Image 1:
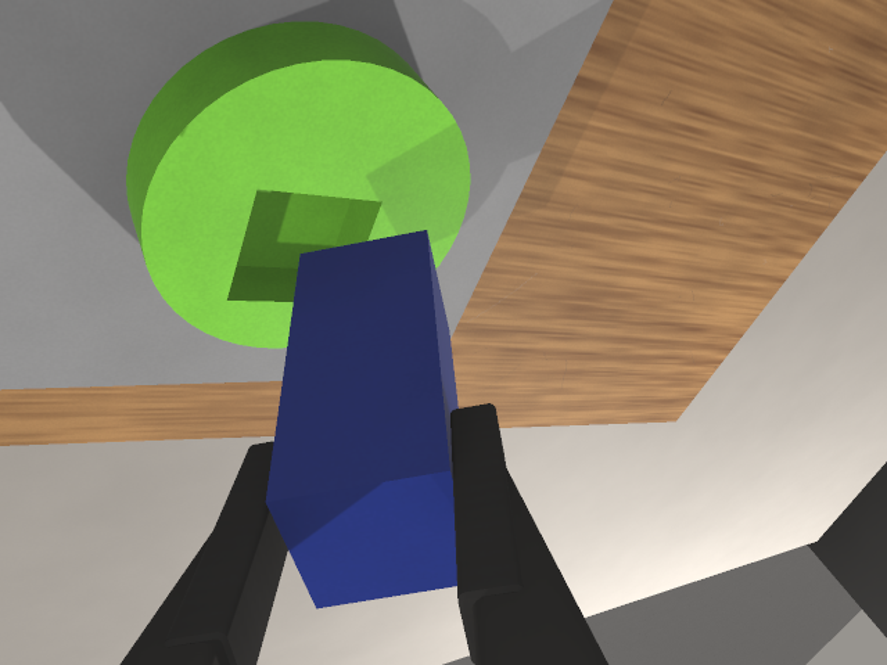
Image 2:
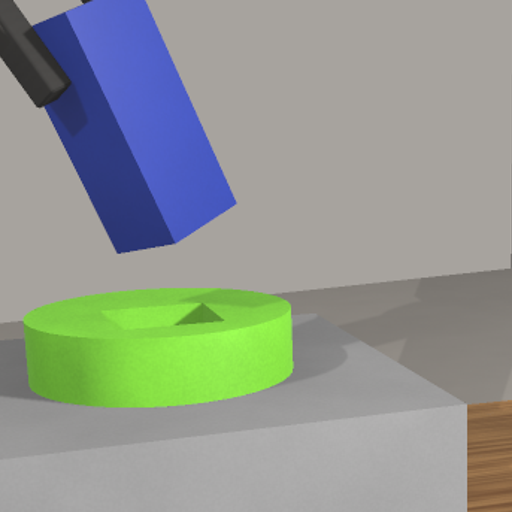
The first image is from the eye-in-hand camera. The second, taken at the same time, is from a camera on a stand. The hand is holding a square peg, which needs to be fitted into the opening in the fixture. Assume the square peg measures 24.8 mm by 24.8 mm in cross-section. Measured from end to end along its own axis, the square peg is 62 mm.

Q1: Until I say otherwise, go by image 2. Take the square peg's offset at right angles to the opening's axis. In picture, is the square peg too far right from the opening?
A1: Yes
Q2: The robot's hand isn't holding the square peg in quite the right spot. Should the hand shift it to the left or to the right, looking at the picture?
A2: It should shift it to the left.
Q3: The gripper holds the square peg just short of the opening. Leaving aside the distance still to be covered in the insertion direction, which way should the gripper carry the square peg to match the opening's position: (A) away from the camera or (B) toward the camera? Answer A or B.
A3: B
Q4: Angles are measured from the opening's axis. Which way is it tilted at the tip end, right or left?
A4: right
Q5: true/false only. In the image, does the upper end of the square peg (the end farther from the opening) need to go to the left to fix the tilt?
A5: false
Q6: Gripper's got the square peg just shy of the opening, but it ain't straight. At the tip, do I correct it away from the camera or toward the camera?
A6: Toward
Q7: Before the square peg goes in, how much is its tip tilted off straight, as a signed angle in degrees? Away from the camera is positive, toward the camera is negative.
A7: +5°
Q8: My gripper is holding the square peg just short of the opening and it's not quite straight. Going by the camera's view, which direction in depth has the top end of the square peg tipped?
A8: Toward the camera
